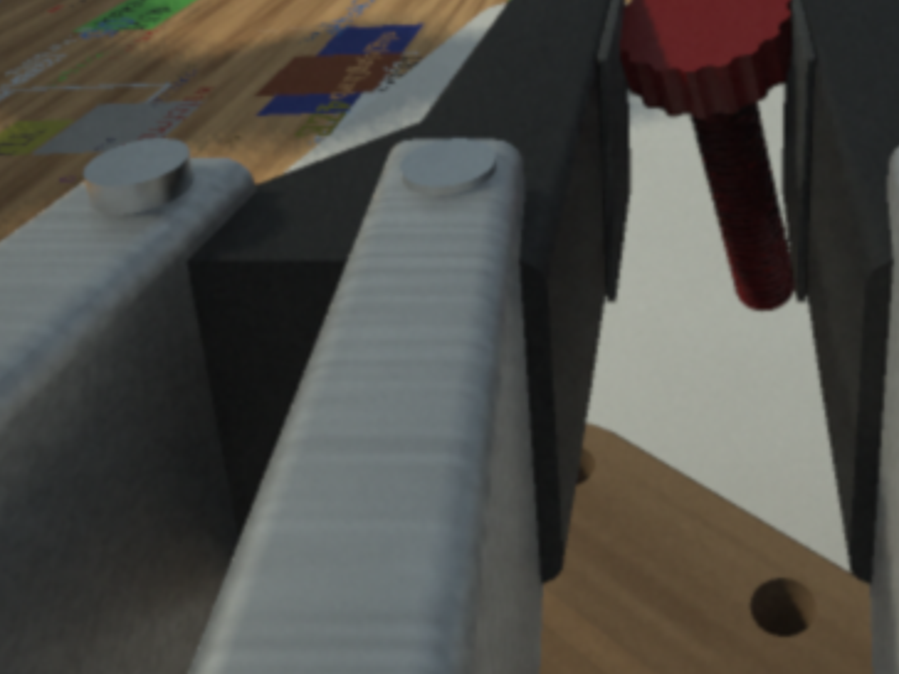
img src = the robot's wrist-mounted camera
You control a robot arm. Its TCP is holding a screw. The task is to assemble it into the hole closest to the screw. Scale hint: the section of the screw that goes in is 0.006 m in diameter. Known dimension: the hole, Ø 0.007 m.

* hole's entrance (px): (783, 606)
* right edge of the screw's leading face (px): (796, 284)
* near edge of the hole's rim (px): (783, 636)
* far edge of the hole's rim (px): (782, 577)
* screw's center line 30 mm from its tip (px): (708, 41)
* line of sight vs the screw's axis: 39.8 deg
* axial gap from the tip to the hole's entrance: 38.1 mm
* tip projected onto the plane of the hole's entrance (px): (772, 604)
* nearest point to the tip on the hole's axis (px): (778, 289)
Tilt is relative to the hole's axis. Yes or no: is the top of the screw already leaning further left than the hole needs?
yes
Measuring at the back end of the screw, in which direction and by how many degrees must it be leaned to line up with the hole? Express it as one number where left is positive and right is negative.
-8.1°
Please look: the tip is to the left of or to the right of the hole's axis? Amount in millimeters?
left, 1.1 mm
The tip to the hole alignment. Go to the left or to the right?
right
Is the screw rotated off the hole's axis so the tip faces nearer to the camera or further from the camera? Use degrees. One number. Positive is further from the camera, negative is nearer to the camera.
17.3
